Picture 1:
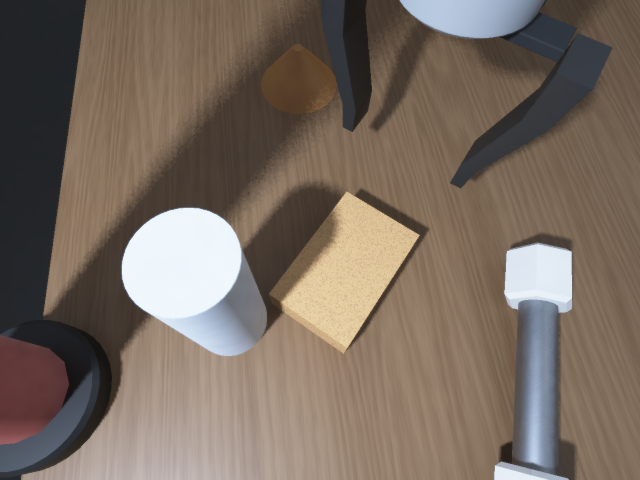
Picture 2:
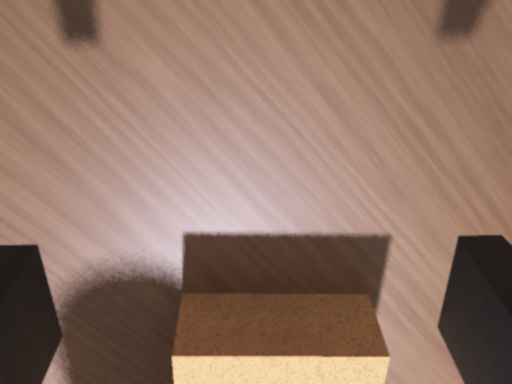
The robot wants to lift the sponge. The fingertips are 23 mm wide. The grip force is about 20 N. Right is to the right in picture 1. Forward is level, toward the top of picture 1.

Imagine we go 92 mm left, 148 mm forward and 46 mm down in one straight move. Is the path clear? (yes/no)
no
